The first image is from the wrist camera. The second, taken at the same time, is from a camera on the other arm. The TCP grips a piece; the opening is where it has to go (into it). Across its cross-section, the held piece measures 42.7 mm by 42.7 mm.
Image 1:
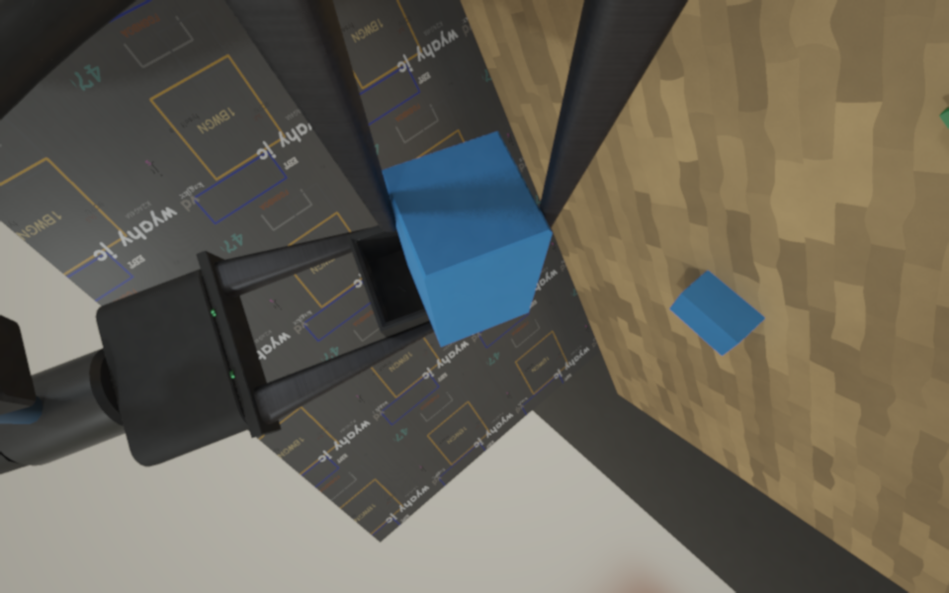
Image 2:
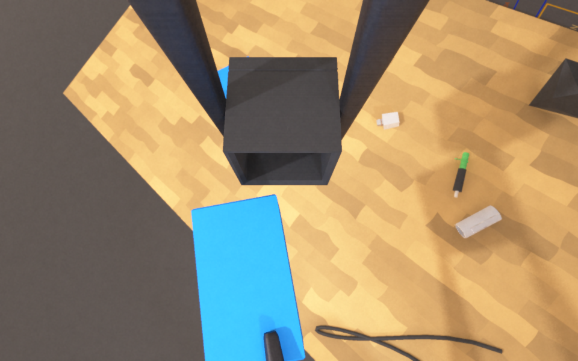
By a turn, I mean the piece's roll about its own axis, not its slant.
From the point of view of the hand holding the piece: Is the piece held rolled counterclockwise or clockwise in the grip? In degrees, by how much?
22.4° counterclockwise
